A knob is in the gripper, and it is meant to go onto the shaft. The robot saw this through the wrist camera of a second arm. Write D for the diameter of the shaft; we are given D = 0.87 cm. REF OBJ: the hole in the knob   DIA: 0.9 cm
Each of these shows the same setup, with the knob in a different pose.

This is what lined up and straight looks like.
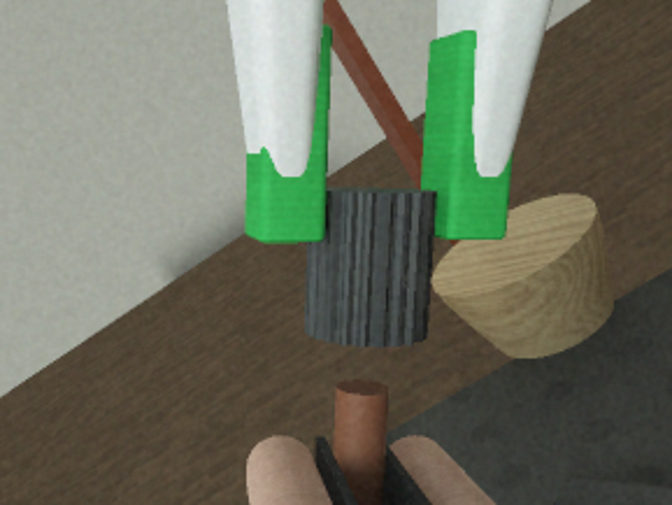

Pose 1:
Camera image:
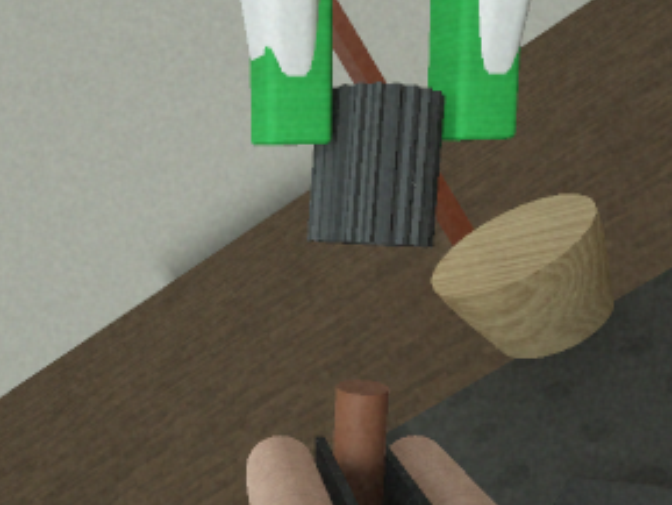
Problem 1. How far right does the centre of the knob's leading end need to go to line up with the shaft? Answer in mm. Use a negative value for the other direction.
0

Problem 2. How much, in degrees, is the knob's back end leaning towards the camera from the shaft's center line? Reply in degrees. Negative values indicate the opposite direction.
-8
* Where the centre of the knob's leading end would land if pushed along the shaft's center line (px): [362, 387]
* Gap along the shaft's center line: 24 mm

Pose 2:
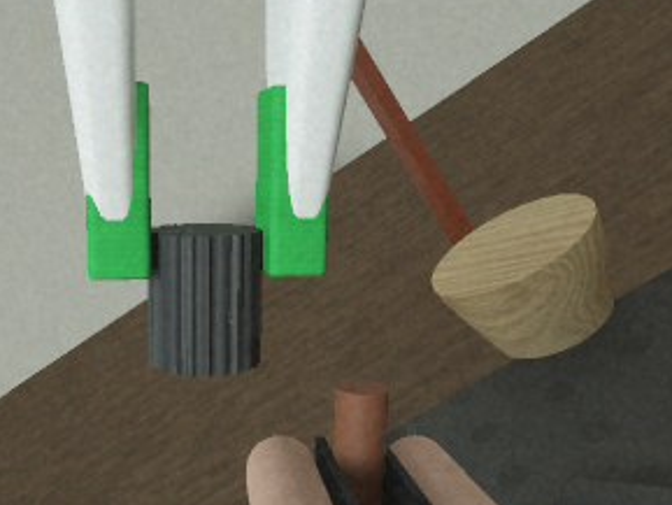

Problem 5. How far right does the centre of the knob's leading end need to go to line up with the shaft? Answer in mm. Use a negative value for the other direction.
27

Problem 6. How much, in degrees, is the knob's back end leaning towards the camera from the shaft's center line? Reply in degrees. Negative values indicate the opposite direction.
1
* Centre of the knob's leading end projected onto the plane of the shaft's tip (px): [204, 372]
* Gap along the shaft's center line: 2 mm

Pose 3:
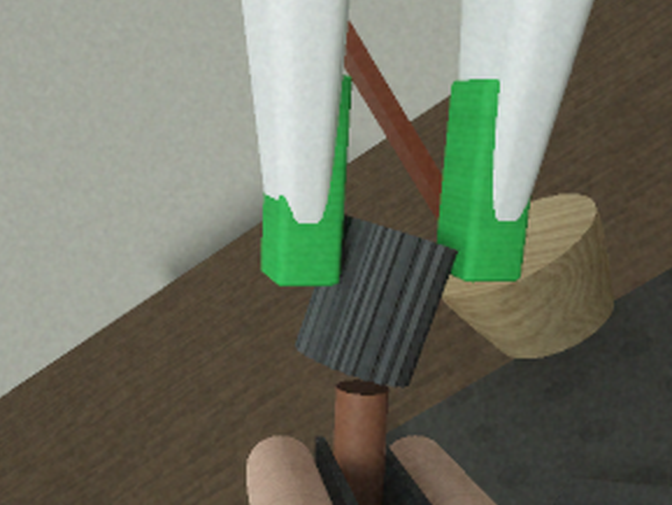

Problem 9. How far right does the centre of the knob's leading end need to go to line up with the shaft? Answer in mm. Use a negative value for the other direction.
2

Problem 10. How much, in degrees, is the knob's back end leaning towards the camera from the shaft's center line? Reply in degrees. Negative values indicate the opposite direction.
-5
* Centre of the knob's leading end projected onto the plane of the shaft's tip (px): [350, 385]
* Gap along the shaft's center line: 4 mm

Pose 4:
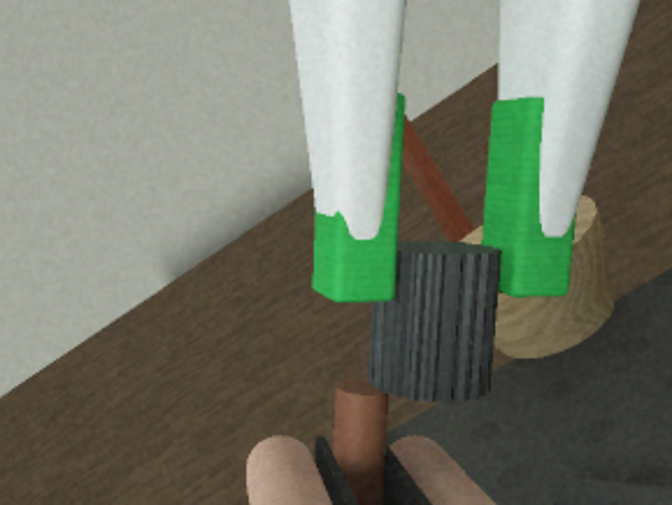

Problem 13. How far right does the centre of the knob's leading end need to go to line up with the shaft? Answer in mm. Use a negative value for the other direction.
-11

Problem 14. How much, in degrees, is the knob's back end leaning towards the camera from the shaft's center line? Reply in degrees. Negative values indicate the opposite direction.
0
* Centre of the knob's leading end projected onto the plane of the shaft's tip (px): [427, 385]
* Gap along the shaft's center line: 0 mm

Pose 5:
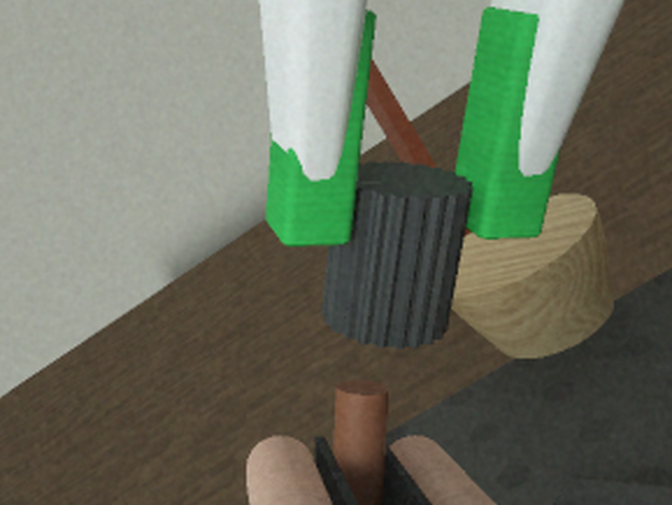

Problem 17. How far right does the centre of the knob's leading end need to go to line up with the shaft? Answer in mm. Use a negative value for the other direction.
-3

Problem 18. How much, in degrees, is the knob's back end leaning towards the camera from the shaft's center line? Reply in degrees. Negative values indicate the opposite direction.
14
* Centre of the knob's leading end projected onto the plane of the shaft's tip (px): [379, 391]
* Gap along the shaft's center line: 12 mm

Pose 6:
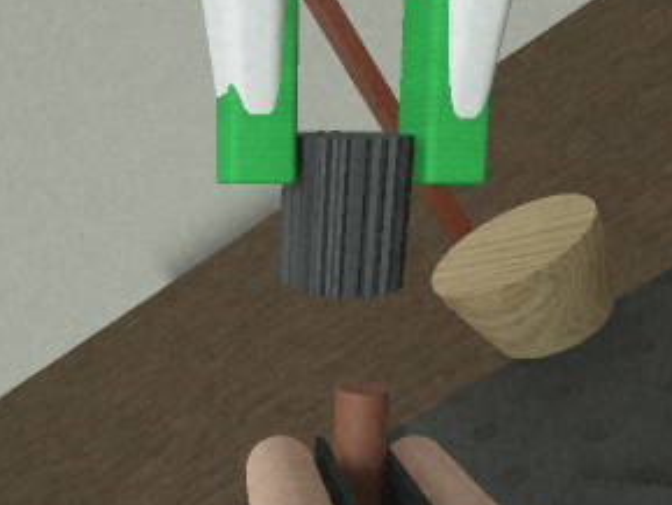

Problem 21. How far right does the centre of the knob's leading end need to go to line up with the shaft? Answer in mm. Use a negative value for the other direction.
4

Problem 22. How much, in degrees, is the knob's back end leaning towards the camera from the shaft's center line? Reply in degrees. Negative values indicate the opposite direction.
5
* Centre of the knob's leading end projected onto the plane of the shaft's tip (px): [336, 388]
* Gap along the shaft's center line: 18 mm

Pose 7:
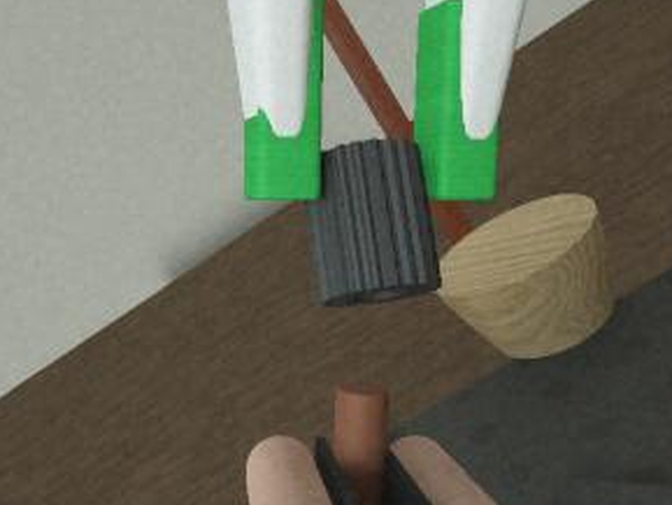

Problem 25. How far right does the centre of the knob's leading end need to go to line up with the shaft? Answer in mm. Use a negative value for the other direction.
-2

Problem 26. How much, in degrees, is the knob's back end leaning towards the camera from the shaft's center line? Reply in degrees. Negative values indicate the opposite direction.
-18
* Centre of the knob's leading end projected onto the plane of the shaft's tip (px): [375, 386]
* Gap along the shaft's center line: 16 mm
